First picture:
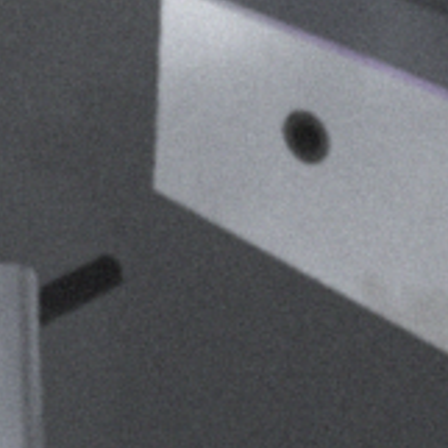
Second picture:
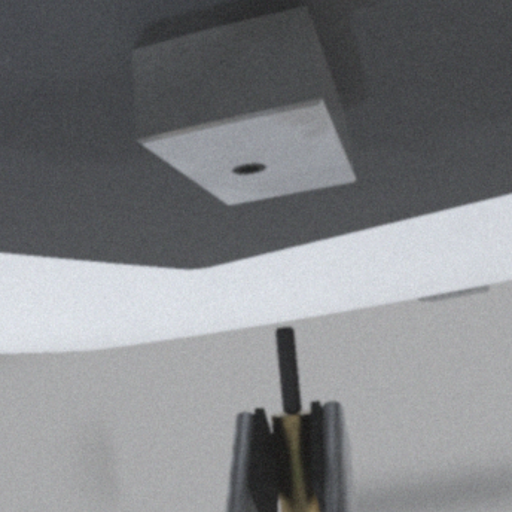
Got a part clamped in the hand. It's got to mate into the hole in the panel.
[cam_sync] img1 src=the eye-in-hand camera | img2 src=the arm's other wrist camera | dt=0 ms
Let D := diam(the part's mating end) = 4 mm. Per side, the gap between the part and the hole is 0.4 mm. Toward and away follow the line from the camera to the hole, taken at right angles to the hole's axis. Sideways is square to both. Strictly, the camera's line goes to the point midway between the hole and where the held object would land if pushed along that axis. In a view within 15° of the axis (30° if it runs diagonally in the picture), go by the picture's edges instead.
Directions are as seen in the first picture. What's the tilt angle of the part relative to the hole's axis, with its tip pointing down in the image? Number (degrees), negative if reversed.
2
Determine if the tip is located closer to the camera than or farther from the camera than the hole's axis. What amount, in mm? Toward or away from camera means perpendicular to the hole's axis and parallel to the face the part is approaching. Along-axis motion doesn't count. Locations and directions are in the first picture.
farther, 2.2 mm
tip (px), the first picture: (114, 268)
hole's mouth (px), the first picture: (306, 137)
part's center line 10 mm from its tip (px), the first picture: (47, 303)
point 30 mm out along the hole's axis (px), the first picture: (146, 227)
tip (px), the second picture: (284, 327)
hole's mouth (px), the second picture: (249, 169)
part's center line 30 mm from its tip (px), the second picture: (298, 469)
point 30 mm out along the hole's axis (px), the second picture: (266, 305)
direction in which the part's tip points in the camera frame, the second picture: [-0.10, -0.98, 0.18]
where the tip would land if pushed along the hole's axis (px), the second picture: (263, 166)
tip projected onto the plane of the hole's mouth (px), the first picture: (304, 159)
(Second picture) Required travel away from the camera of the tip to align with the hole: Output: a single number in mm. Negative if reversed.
0.9
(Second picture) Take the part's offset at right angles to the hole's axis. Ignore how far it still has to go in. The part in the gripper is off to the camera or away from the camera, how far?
To the camera, 0.9 mm.
